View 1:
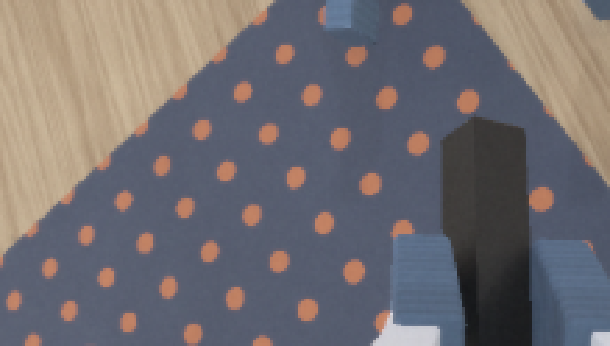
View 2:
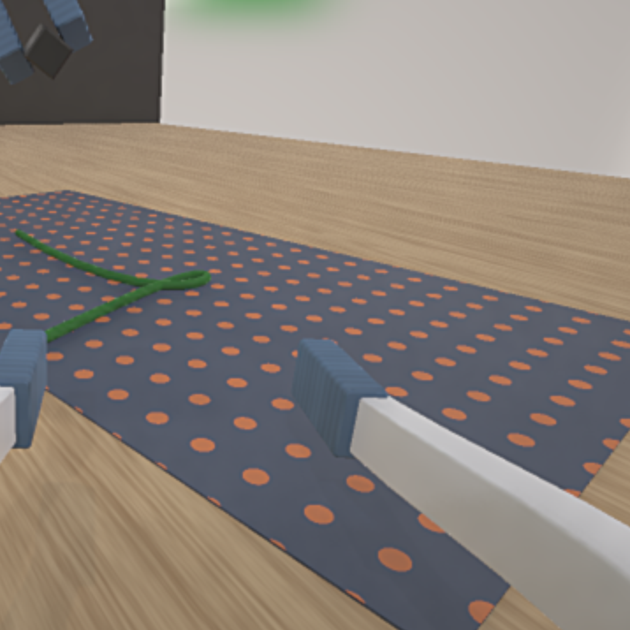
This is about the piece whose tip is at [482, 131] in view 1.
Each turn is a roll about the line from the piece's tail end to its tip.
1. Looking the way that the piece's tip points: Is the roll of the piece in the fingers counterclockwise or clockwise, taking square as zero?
clockwise

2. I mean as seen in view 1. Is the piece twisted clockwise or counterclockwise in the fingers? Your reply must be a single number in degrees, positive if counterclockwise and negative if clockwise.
-26

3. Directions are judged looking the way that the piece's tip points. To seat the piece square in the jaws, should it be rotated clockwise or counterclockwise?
counterclockwise
